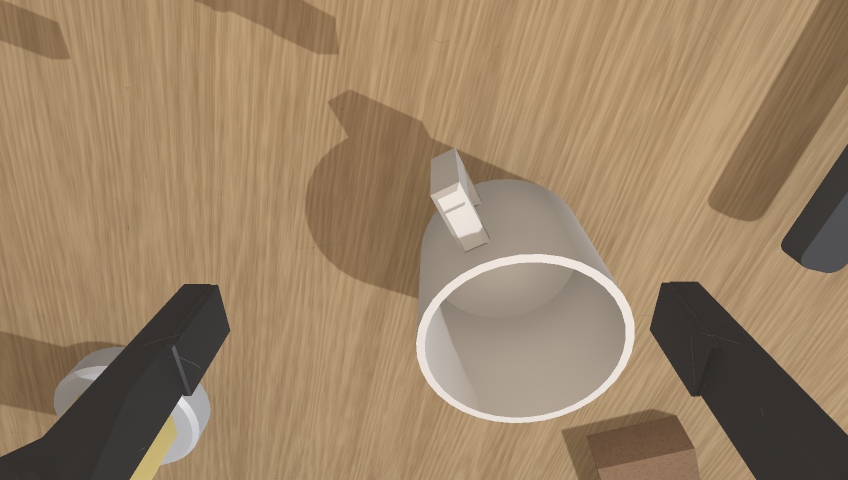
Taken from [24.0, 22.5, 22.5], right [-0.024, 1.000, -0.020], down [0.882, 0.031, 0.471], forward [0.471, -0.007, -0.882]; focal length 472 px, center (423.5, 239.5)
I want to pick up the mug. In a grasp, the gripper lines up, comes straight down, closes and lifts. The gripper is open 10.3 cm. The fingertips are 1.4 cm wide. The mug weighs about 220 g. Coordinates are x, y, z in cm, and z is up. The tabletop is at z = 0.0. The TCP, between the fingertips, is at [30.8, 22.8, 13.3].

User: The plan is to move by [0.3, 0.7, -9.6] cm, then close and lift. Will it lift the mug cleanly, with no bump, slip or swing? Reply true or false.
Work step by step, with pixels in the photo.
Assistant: Open fingertips: [331, 178] and [575, 175]
Their height above the table: 3.6 cm
Way in: clear.
The fingers overlap it by 2.8 cm from their tips.
Width at the pads: 1.7 cm
Once gripped, the pads press on it head-on.
Weight: about 220 g
Center of mass: [504, 277], 6.0 cm horizontally from the middle of where it's gripped
The pads can hold that.
Answer: true

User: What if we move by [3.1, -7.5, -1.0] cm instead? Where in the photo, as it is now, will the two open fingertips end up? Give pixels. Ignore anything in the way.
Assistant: [4, 365] and [353, 365]

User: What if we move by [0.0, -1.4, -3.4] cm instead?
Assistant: [222, 239] and [559, 236]
